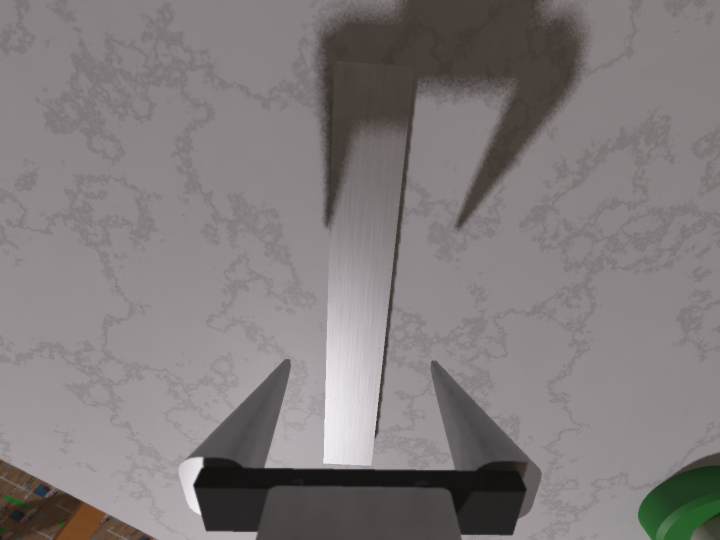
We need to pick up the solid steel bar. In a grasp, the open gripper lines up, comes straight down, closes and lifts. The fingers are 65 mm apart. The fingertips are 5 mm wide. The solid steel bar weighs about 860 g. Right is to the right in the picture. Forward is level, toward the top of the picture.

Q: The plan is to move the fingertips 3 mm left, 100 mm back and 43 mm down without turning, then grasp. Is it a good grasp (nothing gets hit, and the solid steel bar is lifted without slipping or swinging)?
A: No.

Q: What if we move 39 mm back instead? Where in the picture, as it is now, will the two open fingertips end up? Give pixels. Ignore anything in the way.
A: [296, 424] and [424, 426]

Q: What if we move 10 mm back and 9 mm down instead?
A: [295, 368] and [425, 370]

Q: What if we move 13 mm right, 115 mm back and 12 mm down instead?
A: [330, 497] and [433, 498]

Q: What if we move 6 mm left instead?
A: [277, 363] and [417, 364]

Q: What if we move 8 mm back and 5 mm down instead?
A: [294, 368] and [427, 369]

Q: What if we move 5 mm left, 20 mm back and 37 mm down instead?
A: [296, 350] and [406, 352]

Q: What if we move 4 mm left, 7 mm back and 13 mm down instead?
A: [289, 357] and [416, 359]

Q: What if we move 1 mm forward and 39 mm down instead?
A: [304, 317] and [417, 318]
